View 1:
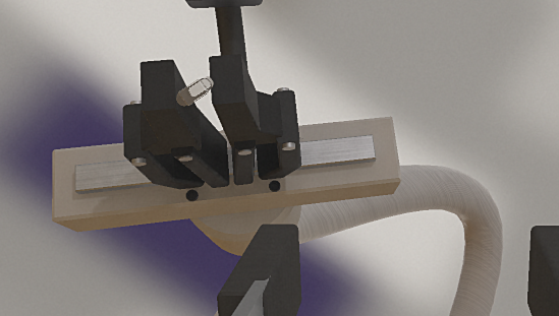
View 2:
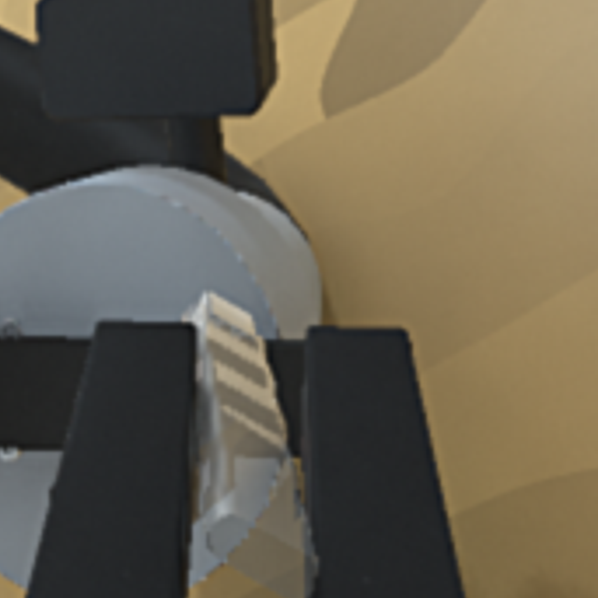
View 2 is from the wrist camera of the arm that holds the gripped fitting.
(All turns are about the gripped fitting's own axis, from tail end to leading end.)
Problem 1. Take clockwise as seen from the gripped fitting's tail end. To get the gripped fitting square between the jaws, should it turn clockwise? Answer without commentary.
no
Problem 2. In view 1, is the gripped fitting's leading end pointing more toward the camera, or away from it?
toward
